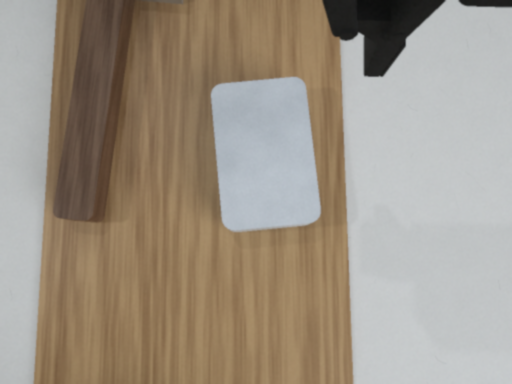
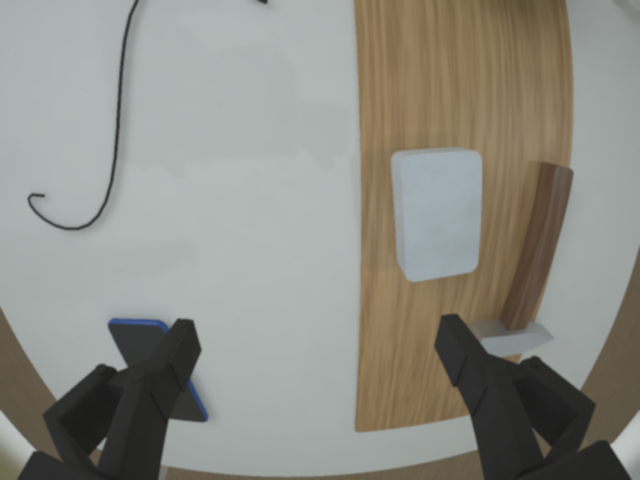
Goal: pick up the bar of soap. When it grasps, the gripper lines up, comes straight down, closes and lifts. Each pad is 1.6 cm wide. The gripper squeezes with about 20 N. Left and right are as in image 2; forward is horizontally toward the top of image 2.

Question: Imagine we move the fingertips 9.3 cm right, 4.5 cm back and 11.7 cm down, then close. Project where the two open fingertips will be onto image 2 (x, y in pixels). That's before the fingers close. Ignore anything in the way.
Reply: (374, 284) and (479, 279)

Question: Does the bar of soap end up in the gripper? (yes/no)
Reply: no

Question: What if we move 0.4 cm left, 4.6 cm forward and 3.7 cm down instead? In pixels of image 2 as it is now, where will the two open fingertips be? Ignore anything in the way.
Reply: (199, 195) and (414, 191)

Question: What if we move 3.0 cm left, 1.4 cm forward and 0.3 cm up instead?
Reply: (122, 304) and (368, 309)

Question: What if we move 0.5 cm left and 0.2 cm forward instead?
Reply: (186, 330) and (427, 327)

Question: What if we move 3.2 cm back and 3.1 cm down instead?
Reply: (228, 346) and (406, 342)

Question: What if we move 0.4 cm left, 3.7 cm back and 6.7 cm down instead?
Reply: (236, 313) and (384, 311)

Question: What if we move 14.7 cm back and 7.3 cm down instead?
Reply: (262, 412) and (372, 410)

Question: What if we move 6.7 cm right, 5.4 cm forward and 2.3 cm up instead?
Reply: (403, 218) and (630, 222)

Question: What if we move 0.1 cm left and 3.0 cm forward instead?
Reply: (179, 267) and (449, 263)
